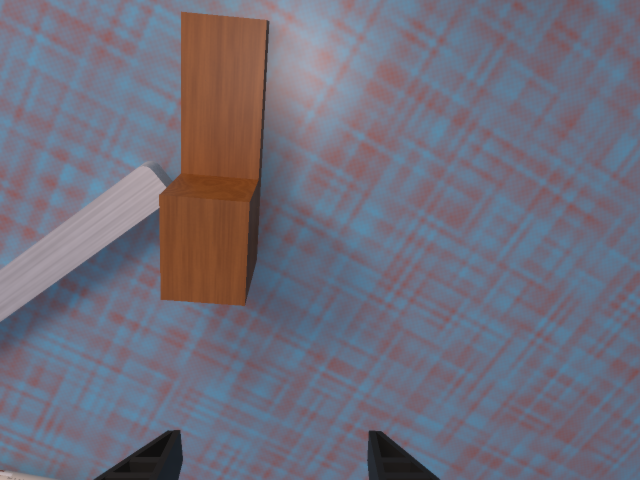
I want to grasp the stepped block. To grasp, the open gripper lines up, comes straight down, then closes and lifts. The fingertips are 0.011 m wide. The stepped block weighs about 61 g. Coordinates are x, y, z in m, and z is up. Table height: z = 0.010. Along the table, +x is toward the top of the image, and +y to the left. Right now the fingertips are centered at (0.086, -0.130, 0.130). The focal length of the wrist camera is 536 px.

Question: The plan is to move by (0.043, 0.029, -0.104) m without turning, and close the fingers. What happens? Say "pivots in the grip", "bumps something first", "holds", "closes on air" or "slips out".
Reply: holds

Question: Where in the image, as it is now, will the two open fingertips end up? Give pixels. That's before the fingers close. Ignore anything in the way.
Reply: (161, 200) and (282, 201)

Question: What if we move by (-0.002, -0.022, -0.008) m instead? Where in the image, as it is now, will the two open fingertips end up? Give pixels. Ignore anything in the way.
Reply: (263, 431) and (439, 431)

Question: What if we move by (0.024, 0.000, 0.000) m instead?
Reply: (173, 374) and (370, 375)

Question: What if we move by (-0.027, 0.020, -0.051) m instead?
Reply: (166, 409) and (302, 410)

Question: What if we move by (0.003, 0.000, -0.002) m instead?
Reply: (182, 432) and (366, 432)

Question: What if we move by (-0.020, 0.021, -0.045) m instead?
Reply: (157, 404) and (298, 404)
